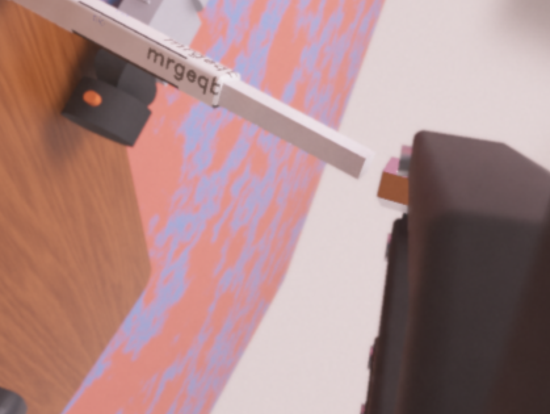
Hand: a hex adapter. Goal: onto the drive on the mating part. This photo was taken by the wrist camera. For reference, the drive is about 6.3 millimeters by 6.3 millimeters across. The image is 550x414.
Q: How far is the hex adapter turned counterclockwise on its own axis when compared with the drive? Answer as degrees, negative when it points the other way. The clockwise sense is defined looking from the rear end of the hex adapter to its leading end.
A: 18.5

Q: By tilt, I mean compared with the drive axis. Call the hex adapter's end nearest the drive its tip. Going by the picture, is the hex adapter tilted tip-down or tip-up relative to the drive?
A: tip-down

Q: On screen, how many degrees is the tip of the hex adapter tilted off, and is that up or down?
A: 12.1°, down

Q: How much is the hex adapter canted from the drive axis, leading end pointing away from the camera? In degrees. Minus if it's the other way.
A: 4.5

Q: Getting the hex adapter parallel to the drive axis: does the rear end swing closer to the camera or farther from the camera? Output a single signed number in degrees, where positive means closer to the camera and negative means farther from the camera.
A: -4.5

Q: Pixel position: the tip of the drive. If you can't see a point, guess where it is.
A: [366, 166]

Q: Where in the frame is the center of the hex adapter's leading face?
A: [385, 181]

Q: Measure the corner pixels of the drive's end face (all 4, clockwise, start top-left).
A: [366, 158], [375, 151], [366, 173], [357, 180]

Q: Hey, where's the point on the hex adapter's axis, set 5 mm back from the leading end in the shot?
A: [404, 186]

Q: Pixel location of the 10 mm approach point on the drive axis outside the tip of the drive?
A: [402, 185]

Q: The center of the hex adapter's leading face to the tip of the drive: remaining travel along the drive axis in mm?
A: 6 mm

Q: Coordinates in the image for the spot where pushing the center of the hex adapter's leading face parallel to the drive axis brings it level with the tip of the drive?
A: [365, 170]
